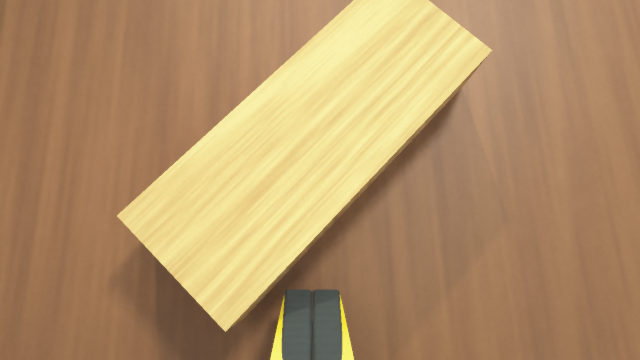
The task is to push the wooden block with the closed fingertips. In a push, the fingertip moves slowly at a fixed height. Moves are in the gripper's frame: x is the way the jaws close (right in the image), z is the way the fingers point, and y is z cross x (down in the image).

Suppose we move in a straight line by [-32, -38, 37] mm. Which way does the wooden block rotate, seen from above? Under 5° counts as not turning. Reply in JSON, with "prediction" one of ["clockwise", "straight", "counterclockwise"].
{"prediction": "clockwise"}

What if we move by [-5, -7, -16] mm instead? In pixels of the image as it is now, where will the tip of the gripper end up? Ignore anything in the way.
[295, 325]
